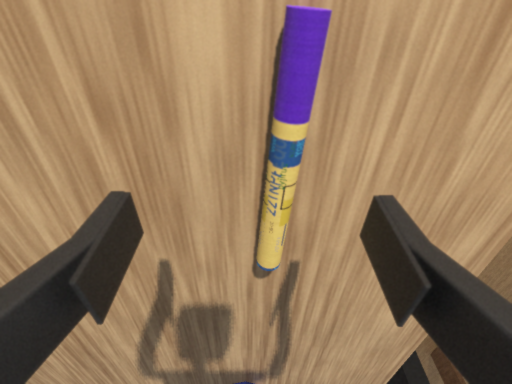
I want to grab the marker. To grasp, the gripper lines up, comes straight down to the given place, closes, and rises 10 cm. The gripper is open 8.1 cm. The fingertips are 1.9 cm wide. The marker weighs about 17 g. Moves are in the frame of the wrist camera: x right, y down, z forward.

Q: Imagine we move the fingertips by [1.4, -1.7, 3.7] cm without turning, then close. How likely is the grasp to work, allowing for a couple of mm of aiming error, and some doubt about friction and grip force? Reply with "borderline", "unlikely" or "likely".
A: borderline

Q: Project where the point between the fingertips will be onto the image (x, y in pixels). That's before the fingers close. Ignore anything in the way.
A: [281, 174]

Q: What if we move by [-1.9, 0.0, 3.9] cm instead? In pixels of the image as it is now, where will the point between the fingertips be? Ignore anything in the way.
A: [214, 208]

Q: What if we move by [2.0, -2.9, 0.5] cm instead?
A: [305, 135]
